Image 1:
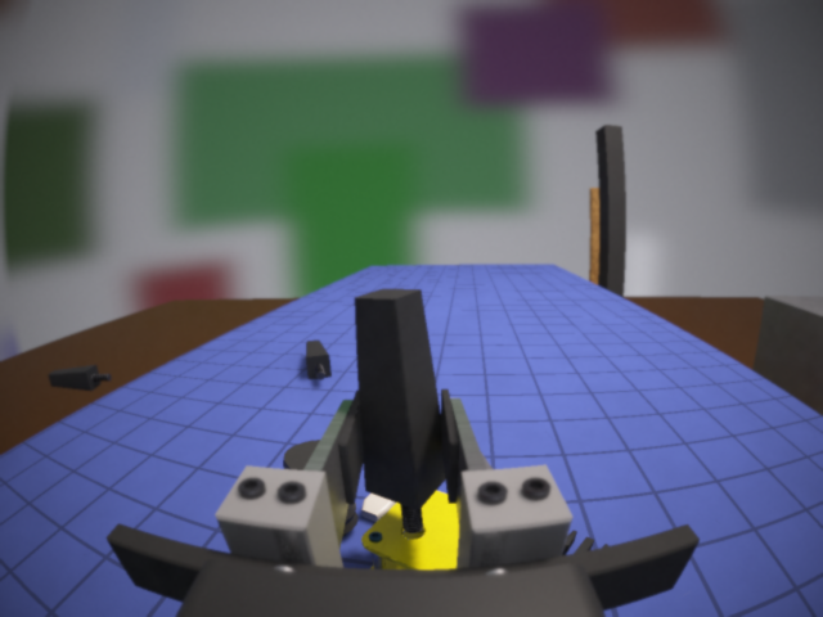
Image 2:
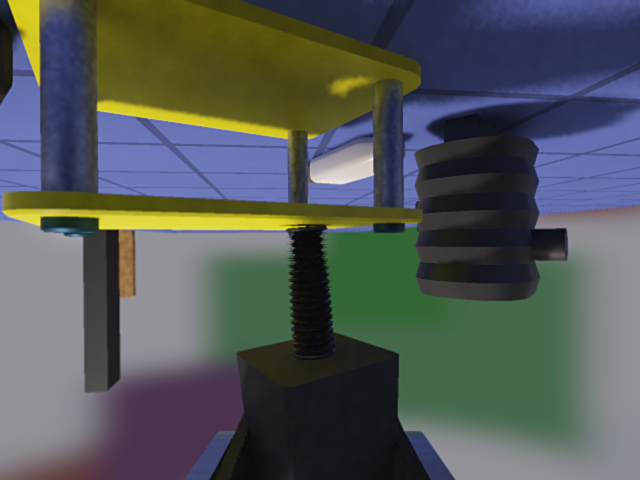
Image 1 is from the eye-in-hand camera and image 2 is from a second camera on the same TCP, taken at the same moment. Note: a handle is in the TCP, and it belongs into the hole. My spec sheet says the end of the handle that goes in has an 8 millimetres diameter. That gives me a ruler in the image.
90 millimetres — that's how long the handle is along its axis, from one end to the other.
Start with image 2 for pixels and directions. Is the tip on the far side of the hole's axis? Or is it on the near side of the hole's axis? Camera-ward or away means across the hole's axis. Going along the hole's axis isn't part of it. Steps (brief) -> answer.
Image 2: tip at (306, 227), hole at (305, 225)
Image 1: tip at (413, 527), hole at (413, 530)
Let g be the gap along the axis, d the offset away from image 2's camera, and s the offset to the right in image 2
s ≈ 0.1 mm
In image 2 it looks 0.4 mm out along the axis: 1.0 g + 0.04 d = 0.4
In image 1 it looks 1.5 mm out along the axis: 0.7 g + 0.71 d + 0.05 s = 1.5
Solving: g = 0.3 mm, d = 1.8 mm
Final answer: Far side

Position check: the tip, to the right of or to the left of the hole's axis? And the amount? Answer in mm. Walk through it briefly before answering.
Tip at (306, 227), hole at (305, 225)
Gap along the axis ≈ 0.3 mm
Pushed straight in, it lands at (306, 225)
Its miss has a component of 0.6 px right
Scale that way ≈ 5.55 px/mm
Offset = 0.6 / 5.55 = 0.1 mm
Final answer: Right, 0.1 mm
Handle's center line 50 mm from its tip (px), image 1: (400, 417)
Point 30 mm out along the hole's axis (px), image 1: (410, 470)
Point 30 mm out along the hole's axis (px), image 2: (307, 393)
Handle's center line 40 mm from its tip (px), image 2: (319, 445)
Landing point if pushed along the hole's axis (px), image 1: (413, 527)
